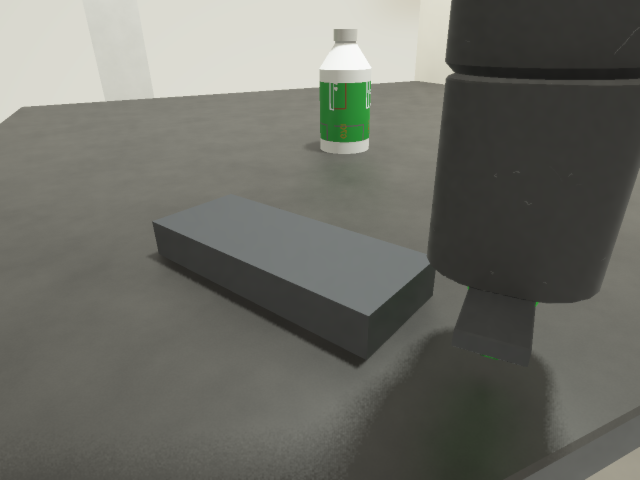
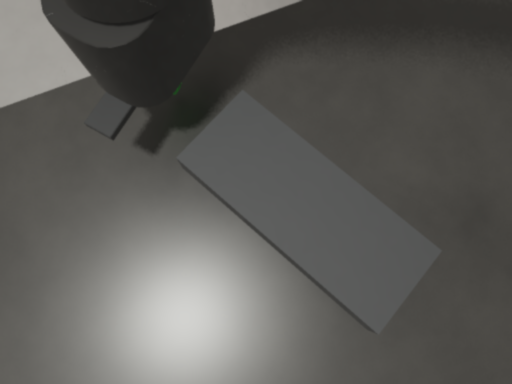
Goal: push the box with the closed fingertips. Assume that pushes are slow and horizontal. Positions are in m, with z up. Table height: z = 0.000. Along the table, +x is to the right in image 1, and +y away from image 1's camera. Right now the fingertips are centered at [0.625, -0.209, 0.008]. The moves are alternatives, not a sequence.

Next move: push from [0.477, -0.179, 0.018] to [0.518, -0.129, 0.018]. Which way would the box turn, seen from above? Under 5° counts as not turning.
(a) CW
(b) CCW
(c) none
c

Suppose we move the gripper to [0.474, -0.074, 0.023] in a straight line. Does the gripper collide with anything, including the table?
Yes

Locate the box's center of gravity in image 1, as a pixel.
[281, 255]
